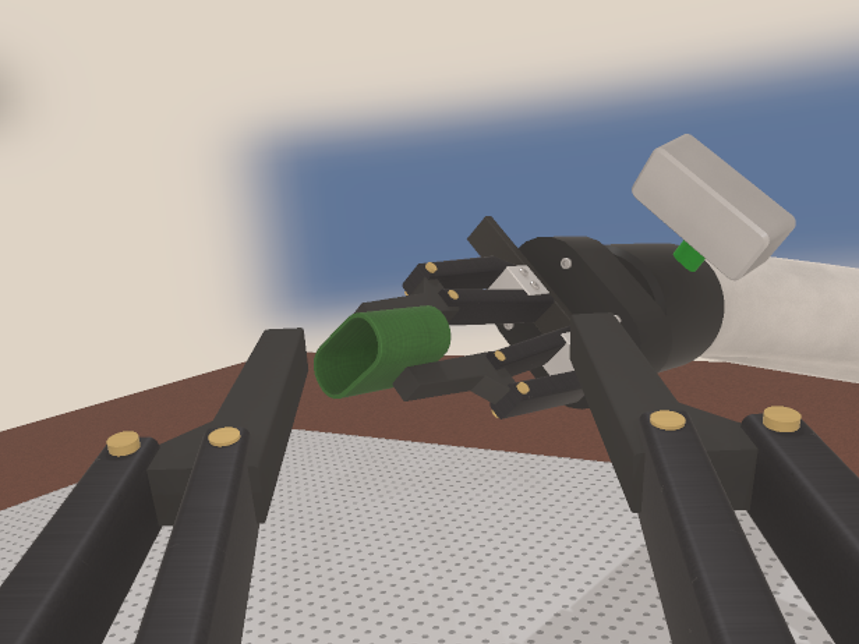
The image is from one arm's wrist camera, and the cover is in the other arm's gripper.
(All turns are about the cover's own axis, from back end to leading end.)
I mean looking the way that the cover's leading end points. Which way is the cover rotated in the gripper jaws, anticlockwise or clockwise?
anticlockwise
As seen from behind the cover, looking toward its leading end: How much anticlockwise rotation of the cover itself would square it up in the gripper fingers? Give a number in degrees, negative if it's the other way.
-7
